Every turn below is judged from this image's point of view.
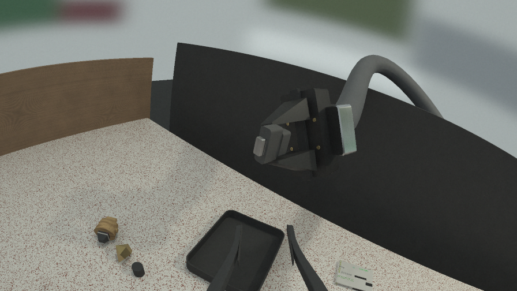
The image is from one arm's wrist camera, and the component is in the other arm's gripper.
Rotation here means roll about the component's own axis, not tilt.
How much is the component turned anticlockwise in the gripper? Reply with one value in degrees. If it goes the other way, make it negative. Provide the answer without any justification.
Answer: -28
